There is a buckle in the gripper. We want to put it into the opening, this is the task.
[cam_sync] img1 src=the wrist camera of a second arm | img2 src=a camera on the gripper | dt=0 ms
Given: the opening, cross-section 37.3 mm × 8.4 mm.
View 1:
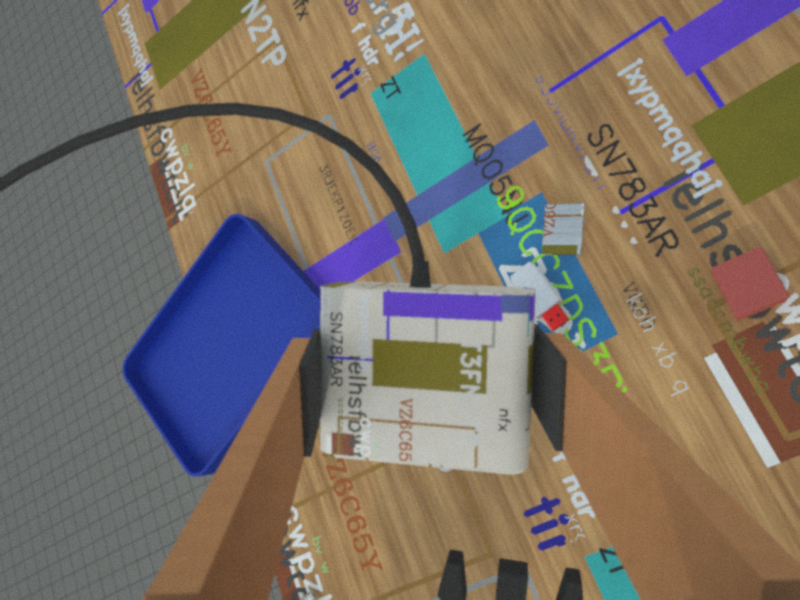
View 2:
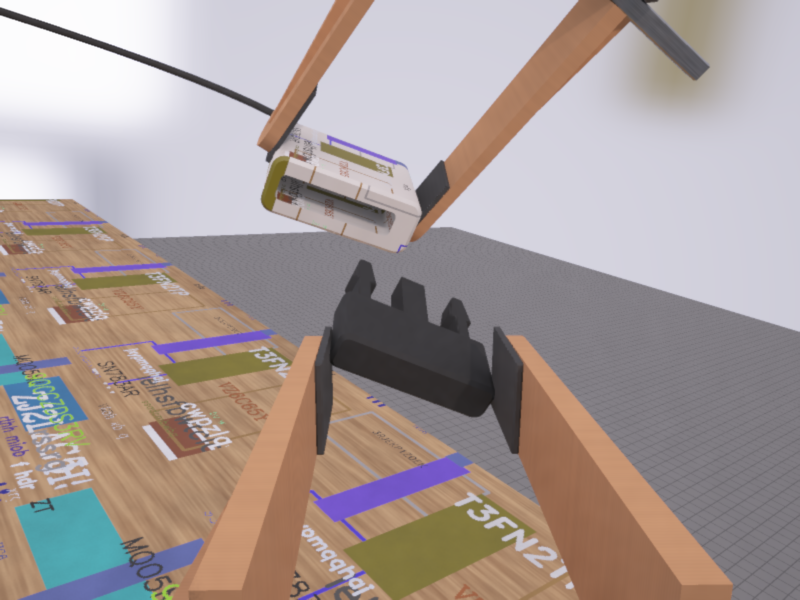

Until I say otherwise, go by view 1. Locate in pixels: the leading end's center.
[513, 566]
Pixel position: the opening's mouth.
[417, 452]
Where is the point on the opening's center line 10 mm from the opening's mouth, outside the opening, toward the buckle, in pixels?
[416, 492]
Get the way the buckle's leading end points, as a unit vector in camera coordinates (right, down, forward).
[0.07, -0.99, -0.15]
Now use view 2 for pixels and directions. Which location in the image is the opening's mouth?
[336, 206]
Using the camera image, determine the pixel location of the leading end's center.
[407, 289]
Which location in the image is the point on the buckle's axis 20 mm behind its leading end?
[410, 327]
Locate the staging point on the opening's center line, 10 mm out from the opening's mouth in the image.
[336, 219]
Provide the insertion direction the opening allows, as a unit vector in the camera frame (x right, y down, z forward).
[-0.09, -0.49, 0.87]
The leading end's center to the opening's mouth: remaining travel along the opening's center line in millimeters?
28.6 mm
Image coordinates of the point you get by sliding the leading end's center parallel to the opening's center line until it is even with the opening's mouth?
[398, 247]
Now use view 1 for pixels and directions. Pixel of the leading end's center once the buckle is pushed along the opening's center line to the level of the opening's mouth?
[517, 453]
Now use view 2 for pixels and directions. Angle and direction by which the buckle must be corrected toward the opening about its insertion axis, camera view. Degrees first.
3° counterclockwise
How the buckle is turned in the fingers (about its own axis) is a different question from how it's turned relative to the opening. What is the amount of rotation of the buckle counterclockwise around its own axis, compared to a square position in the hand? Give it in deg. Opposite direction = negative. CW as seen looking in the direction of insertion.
-25
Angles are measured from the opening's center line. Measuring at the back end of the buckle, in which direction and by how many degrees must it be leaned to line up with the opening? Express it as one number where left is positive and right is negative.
-4°
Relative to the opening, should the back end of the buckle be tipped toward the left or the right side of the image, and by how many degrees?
Toward the right side, 4 degrees
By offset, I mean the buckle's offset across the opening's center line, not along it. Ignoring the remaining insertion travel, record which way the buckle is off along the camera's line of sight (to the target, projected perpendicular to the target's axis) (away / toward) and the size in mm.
Away, 16.4 mm
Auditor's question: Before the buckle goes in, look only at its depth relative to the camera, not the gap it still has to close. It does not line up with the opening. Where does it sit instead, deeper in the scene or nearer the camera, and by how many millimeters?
Deeper in the scene, 16.4 mm
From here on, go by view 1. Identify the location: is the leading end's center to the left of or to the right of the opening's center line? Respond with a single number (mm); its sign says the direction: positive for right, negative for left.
+23.8
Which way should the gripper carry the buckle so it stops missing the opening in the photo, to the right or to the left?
It should carry it to the left.
